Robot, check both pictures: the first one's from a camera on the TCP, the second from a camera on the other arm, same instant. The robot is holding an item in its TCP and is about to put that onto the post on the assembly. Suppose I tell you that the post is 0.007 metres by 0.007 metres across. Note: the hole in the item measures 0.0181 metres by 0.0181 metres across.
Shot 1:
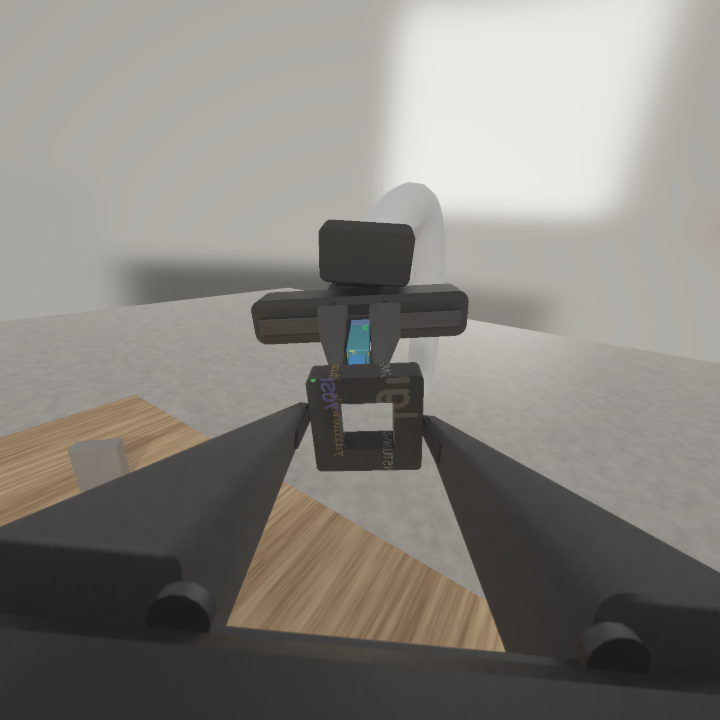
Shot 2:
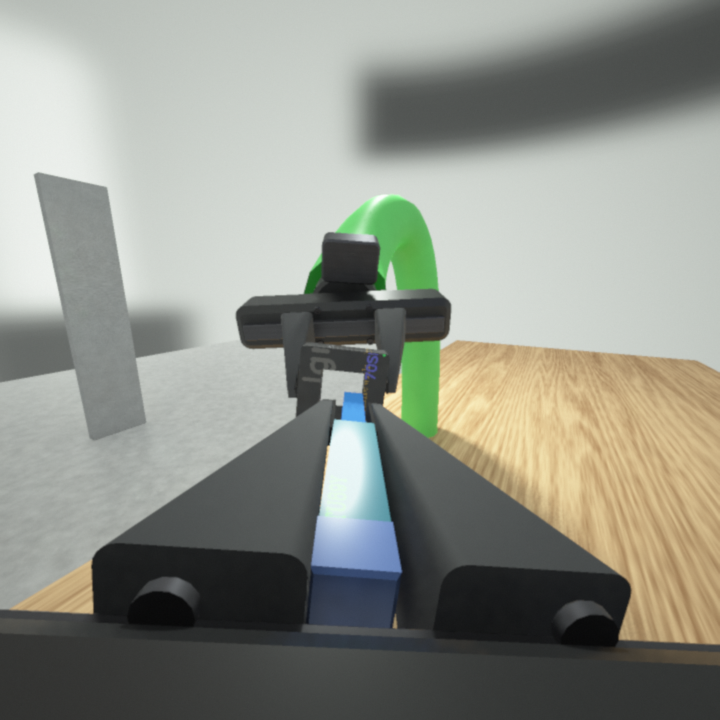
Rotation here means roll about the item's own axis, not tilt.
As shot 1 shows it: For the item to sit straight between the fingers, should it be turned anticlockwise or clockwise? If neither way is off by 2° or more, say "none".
Clockwise
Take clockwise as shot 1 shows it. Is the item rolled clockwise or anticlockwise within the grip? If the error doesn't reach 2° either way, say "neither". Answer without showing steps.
Anticlockwise
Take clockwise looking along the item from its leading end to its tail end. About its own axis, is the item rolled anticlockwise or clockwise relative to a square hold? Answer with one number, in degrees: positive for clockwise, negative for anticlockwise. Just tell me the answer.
+9
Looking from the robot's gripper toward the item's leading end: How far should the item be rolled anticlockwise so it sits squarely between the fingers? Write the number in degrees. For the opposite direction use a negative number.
-9
